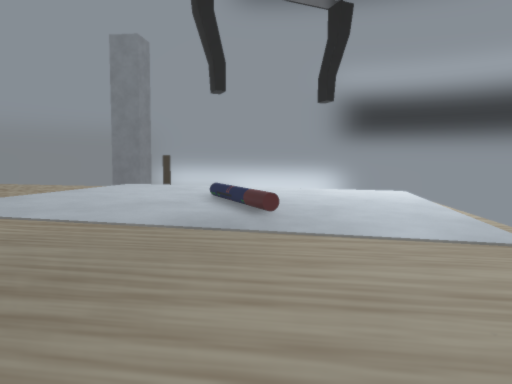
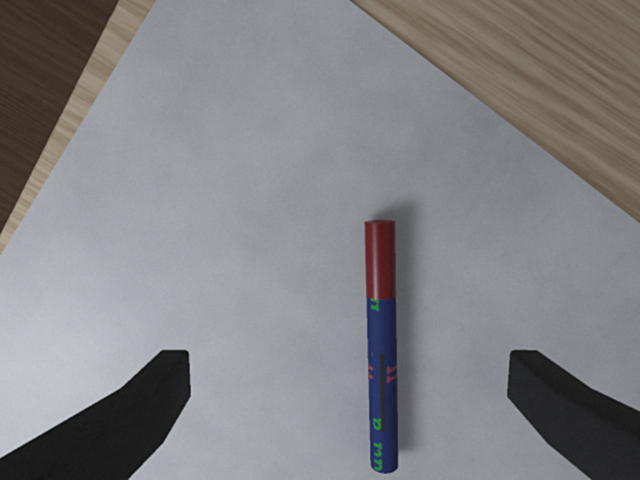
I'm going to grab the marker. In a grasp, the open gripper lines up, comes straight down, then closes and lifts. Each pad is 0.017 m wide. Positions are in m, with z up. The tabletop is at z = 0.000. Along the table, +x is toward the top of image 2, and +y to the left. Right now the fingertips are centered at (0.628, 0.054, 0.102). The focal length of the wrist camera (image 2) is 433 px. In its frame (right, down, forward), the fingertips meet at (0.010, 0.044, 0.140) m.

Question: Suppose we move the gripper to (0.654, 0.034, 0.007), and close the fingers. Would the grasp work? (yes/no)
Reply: yes

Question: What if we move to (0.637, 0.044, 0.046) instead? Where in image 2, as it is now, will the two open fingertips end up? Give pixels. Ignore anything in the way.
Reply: (248, 298) and (477, 298)

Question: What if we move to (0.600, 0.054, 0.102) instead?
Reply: (194, 452) and (502, 452)

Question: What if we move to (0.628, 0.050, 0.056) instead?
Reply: (231, 325) and (472, 325)

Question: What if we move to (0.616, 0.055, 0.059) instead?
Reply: (219, 356) and (460, 356)
